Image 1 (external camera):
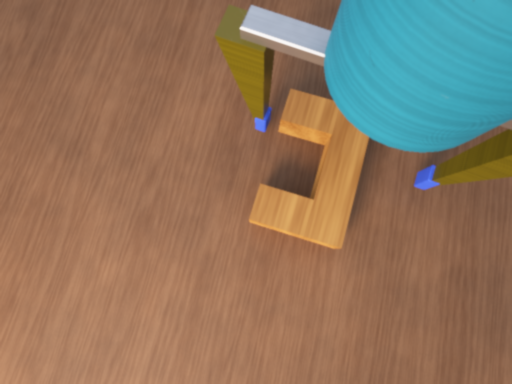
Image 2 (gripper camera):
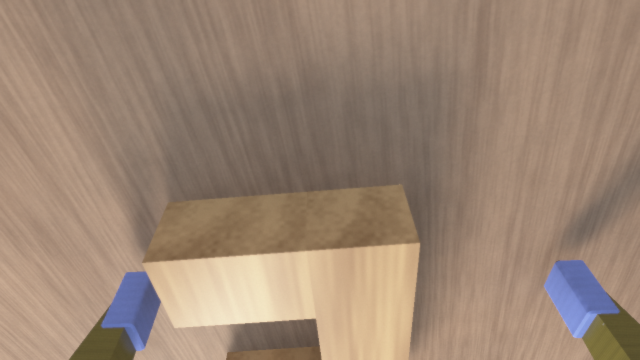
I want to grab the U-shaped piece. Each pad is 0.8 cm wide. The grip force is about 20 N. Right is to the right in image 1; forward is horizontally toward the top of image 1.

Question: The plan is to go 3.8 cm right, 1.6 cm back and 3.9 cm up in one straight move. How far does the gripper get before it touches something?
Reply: About 1.0 cm
